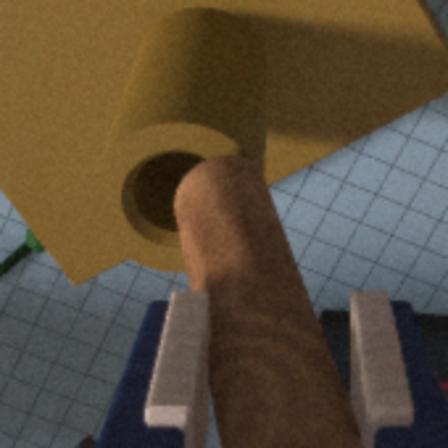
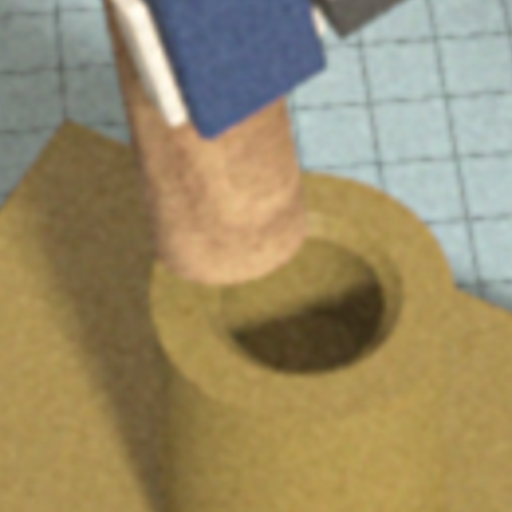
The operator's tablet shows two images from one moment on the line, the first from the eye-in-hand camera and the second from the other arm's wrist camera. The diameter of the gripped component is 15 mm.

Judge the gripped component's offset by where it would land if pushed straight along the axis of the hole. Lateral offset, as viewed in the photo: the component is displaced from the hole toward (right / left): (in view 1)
Right

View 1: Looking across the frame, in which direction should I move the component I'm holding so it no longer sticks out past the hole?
To the left.

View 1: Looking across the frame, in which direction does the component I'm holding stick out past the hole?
To the right.

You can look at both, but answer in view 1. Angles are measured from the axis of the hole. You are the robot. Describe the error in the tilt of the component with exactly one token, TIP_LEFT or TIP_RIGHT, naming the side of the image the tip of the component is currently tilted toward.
TIP_LEFT

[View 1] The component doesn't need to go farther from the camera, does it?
Yes, it does.

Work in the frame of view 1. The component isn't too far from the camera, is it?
No, it isn't.

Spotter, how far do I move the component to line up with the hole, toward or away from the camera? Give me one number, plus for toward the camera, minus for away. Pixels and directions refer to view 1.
-4 mm
